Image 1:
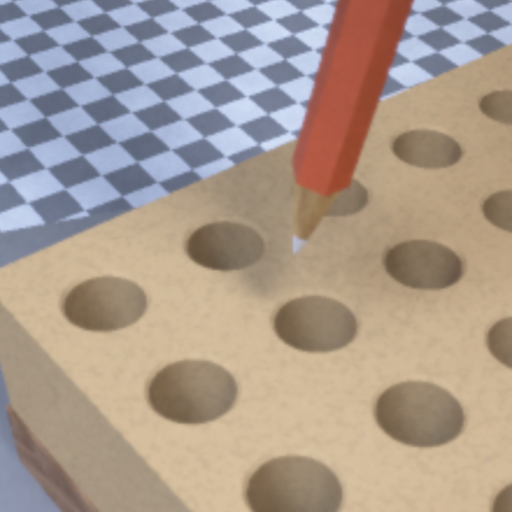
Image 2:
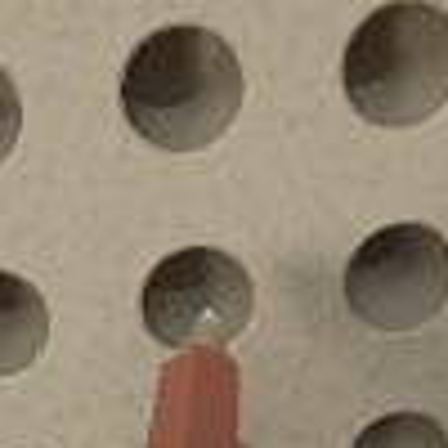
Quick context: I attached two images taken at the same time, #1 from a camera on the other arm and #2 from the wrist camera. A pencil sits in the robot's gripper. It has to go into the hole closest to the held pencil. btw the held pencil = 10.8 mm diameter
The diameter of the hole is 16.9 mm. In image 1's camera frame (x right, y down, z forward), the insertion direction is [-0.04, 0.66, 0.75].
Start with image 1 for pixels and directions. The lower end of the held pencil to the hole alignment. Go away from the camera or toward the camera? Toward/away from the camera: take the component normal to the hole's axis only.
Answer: Away
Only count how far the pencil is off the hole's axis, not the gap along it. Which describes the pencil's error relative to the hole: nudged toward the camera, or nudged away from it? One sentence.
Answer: It's nudged toward the camera.
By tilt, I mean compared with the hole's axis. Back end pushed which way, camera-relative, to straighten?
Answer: Away from the camera.
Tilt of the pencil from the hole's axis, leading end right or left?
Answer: Left
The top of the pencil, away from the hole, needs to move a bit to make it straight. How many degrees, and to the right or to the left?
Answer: 11° to the left
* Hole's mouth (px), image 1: [316, 320]
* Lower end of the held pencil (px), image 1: [295, 251]
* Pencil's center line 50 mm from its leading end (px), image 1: [371, 12]
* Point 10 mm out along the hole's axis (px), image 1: [318, 283]
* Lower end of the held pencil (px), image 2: [208, 312]
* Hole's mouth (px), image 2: [198, 304]
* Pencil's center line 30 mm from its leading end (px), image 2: [194, 432]
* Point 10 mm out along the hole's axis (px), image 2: [206, 328]
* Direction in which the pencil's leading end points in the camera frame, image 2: [0.10, -0.59, 0.80]
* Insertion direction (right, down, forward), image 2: [-0.08, -0.50, 0.86]
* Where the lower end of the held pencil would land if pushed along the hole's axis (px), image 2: [189, 259]
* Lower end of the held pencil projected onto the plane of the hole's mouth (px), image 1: [291, 337]
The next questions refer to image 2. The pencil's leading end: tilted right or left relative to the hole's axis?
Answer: Right
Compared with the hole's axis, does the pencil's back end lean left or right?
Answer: Left
